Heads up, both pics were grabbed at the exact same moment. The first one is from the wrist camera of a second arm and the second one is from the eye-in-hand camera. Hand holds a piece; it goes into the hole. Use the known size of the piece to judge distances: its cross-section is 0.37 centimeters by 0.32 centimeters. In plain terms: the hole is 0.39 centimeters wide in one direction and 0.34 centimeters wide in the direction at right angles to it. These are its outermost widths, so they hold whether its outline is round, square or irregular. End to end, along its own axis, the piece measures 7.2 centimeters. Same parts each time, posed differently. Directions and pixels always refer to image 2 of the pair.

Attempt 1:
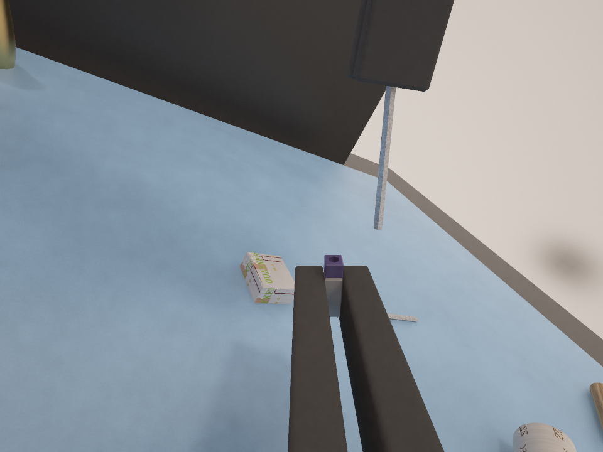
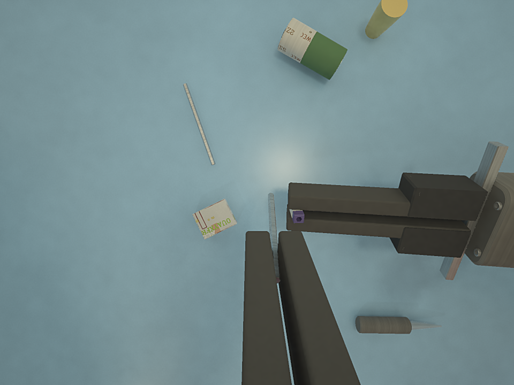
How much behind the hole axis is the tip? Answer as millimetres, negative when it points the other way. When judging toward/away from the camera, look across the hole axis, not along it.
-23.3
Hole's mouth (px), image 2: [299, 219]

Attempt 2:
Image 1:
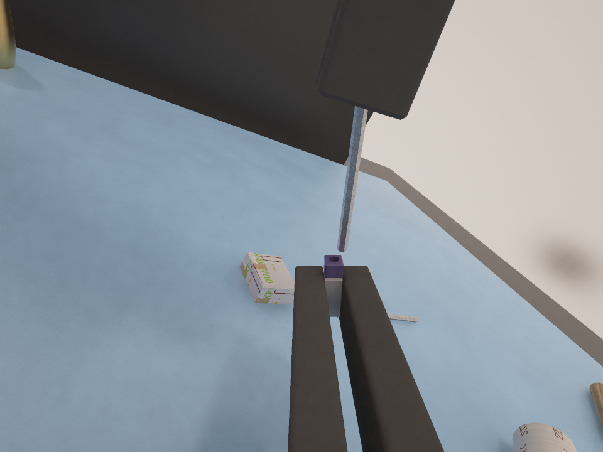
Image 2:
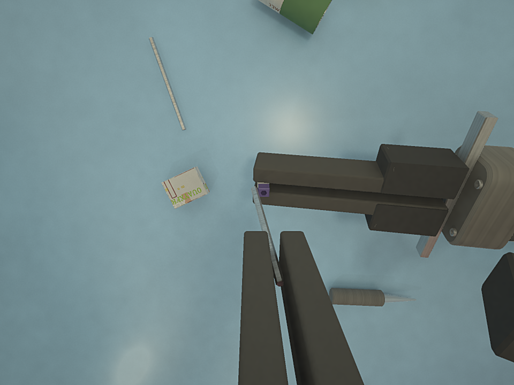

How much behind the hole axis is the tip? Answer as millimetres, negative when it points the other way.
-3.7

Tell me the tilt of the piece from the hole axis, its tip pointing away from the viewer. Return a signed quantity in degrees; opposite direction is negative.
2
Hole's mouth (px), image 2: [263, 192]
